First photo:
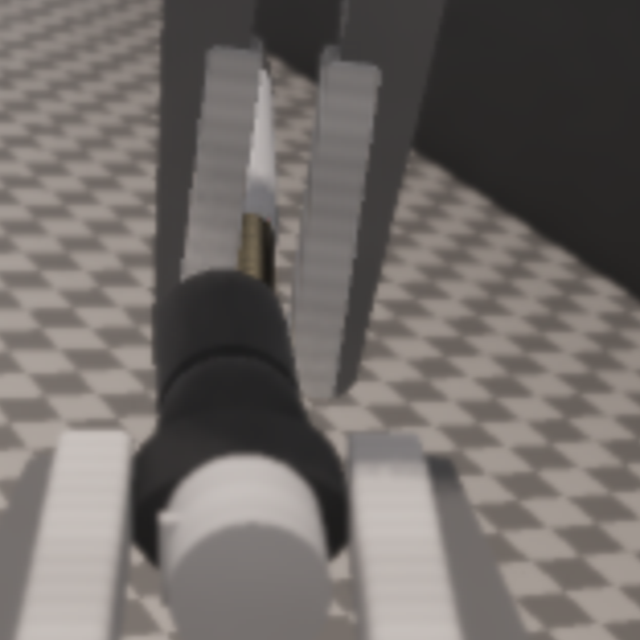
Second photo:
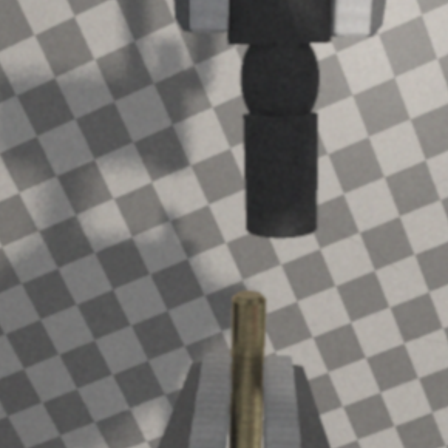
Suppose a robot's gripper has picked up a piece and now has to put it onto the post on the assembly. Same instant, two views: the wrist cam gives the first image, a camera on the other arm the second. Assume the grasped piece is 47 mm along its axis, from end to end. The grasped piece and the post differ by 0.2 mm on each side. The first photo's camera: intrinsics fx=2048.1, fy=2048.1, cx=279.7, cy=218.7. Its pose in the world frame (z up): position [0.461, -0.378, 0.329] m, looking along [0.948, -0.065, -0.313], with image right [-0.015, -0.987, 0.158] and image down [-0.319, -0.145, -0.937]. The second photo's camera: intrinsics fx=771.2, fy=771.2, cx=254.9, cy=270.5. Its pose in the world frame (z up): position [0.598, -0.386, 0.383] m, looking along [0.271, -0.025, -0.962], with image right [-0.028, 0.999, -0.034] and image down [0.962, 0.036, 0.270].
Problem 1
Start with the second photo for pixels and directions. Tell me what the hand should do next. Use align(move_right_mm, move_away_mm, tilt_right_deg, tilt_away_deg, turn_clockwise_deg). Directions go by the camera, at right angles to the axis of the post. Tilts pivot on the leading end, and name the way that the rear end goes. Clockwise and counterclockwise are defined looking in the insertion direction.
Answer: align(-5.2, 18.7, 3, 0, 0)
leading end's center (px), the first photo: [221, 330]
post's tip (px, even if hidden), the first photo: [250, 452]
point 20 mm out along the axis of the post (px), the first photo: [251, 547]
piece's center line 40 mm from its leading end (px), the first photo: [244, 543]
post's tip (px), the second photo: [249, 294]
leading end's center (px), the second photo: [281, 229]
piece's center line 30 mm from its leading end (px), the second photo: [279, 30]
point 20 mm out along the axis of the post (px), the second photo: [252, 189]
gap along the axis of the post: 17.1 mm
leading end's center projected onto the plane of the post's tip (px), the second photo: [277, 331]
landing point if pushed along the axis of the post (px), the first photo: [223, 264]
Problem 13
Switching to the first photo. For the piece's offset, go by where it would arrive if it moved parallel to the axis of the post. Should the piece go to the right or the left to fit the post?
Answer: It should go to the right.
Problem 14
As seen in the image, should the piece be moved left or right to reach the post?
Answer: Right
